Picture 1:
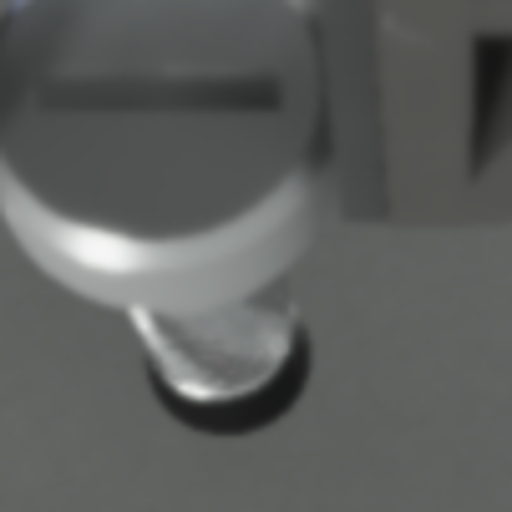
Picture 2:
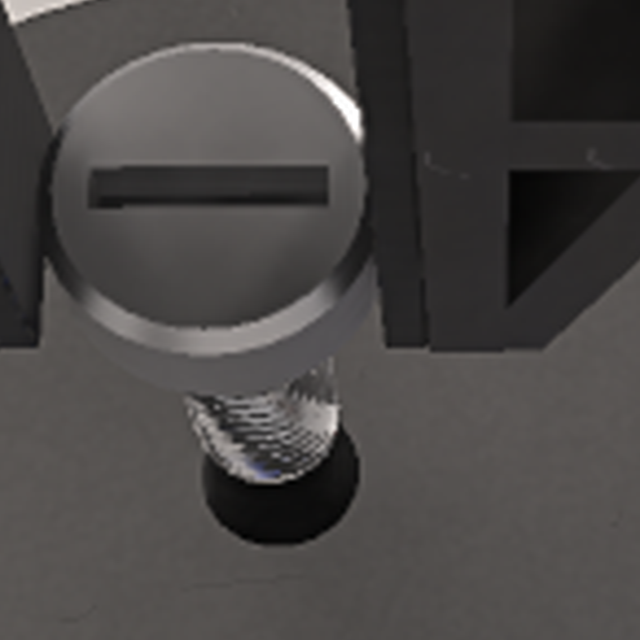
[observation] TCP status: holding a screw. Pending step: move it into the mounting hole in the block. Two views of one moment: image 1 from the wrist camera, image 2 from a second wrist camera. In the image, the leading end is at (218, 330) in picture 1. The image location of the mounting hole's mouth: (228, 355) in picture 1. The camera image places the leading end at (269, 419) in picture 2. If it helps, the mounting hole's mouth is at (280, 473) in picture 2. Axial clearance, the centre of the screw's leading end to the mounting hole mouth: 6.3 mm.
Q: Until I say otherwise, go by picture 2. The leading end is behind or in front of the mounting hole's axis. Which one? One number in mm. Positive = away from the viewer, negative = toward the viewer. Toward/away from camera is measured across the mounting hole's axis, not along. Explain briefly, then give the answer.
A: Picture 2: leading end at (269, 419), mounting hole at (280, 473)
Picture 1: leading end at (218, 330), mounting hole at (228, 355)
Let g be the gap along the axis, d the offset away from picture 2's camera, and s the offset to the right in picture 2
s ≈ 0.2 mm
In picture 2 it looks 3.0 mm out along the axis: 0.4 g + 0.92 d = 3.0
In picture 1 it looks 1.4 mm out along the axis: 0.32 g - 0.95 d - 0.01 s = 1.4
Solving: g = 6.1 mm, d = 0.6 mm
Answer: 0.6
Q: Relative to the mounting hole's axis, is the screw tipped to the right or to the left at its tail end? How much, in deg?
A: 0°
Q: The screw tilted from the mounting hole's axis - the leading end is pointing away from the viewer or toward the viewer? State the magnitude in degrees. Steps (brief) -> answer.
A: Leading end at (269, 419)
20 mm back along its center line: (227, 259)
If it were straight, that would be at (221, 243)
The difference has a component of 17.4 px toward the viewer
At about 18.9 px/mm, that's 17.4 / 18.9 = 0.9 mm
Its tail end leans asin(0.9 / 20) = 3° that way, so its leading end points away from the viewer
Answer: 3° away
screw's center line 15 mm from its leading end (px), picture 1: (187, 212)
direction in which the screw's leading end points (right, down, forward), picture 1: [0.00, 0.28, 0.96]
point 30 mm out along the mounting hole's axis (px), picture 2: (210, 214)
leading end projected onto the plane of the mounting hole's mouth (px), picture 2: (280, 464)
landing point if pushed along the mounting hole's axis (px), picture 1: (228, 366)
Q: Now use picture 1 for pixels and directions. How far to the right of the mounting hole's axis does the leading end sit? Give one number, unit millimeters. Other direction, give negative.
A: -0.2
